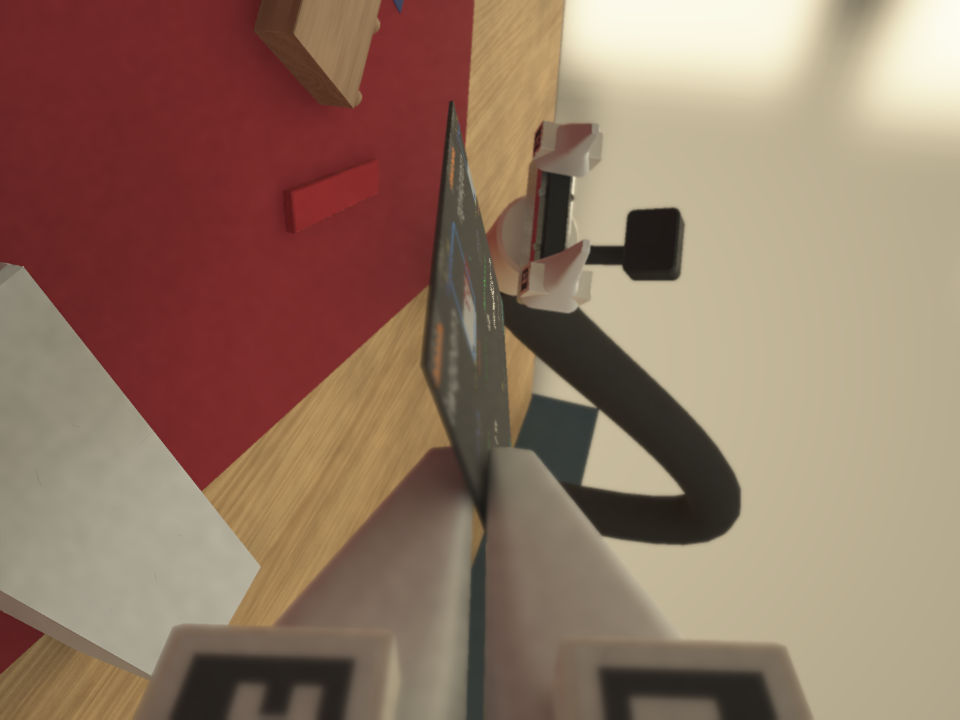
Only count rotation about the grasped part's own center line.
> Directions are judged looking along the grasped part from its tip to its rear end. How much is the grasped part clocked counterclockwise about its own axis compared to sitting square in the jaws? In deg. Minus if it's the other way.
-14
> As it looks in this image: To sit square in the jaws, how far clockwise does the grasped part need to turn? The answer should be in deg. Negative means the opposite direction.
14
